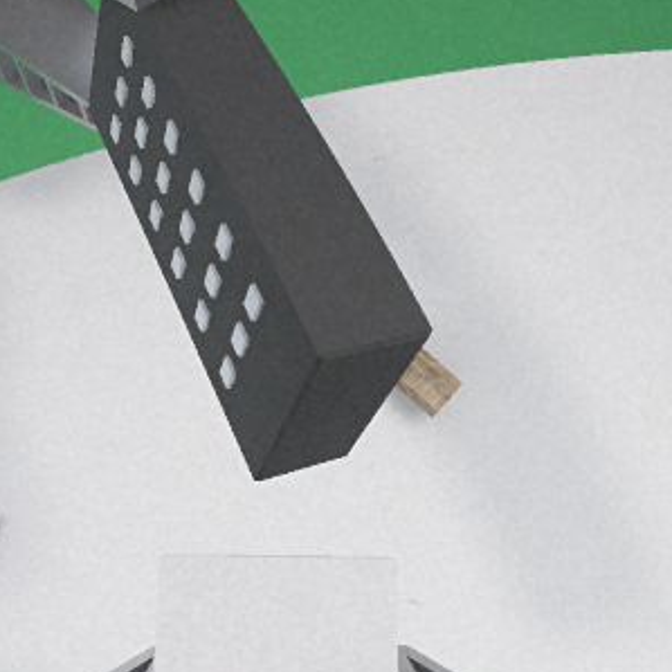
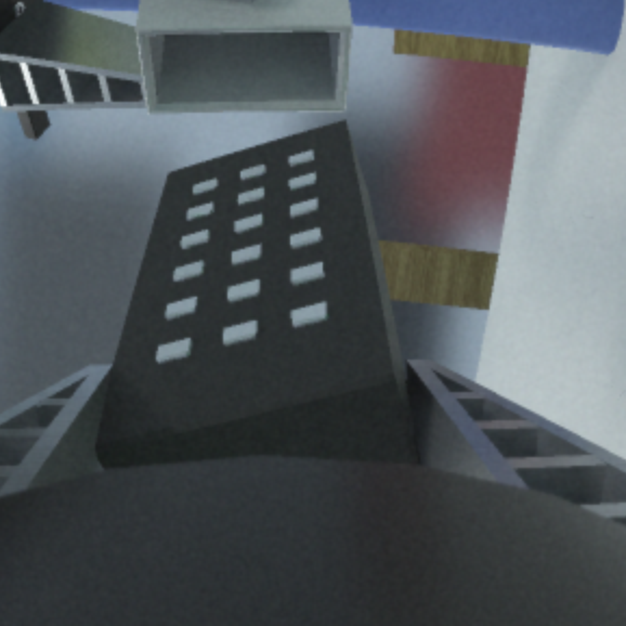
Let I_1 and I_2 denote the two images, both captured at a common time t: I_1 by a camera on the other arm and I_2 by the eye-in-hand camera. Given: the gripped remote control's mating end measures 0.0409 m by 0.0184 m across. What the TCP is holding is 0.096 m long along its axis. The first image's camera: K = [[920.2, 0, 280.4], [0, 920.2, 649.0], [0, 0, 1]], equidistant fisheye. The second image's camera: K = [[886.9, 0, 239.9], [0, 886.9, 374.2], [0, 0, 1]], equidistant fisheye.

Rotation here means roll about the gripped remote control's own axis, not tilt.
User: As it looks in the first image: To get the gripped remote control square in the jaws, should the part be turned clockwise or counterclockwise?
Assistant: counterclockwise
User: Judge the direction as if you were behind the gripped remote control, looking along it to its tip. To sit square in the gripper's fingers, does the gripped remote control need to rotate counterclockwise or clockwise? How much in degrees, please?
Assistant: clockwise, 17°
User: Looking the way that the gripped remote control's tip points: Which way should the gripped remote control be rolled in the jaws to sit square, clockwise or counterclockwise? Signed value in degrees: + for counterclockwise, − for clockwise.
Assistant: -17
